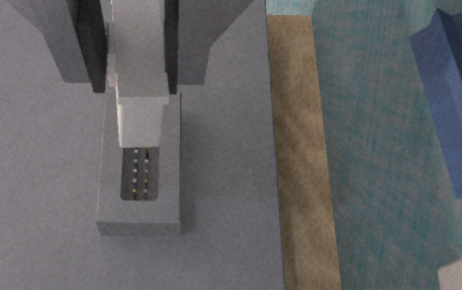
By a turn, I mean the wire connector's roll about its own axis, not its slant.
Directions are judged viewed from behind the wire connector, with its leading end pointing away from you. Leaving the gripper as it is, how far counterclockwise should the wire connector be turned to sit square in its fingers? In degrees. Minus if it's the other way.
-6

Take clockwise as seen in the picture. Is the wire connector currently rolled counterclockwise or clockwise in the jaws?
Counterclockwise

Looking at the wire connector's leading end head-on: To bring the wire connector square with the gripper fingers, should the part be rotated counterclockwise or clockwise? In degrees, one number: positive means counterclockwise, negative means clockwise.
6

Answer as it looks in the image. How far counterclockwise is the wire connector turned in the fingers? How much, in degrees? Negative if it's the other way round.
6
